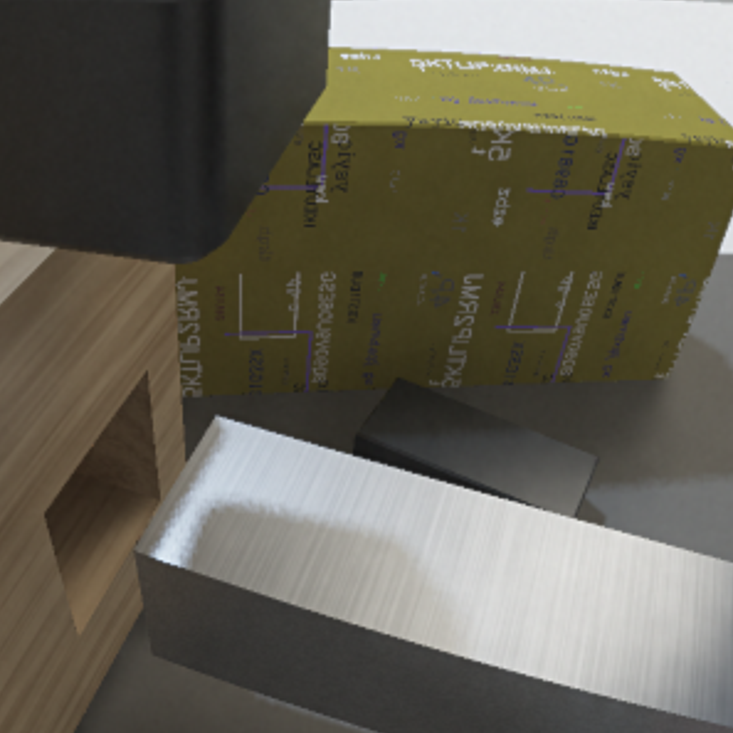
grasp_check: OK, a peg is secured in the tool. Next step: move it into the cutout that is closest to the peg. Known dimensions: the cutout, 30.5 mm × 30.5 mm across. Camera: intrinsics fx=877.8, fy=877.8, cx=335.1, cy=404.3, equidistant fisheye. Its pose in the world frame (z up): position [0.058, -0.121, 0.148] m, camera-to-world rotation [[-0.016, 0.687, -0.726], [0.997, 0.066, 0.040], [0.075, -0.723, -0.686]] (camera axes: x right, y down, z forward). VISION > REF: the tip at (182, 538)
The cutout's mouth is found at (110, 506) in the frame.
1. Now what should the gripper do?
It's lined up and straight, so slide it straight in.
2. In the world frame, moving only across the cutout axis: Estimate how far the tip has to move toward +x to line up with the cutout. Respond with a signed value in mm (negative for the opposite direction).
-0.4
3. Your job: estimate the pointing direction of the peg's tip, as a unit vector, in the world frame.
[-0.30, -0.95, 0.00]
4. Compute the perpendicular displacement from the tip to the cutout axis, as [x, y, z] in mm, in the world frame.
[-0.4, 0.1, 1.2]
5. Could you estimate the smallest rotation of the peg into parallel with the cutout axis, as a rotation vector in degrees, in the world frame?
[0, 0, 0]
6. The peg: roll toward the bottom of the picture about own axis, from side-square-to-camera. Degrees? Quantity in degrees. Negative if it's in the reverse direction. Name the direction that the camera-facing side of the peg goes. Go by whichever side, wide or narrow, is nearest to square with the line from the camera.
-34.2
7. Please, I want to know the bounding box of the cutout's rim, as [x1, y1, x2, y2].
[43, 369, 160, 637]
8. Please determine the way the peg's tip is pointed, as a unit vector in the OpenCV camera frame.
[-0.95, -0.27, 0.18]
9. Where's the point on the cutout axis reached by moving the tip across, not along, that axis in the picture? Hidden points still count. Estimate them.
(183, 530)
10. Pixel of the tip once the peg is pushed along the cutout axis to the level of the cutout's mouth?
(110, 513)
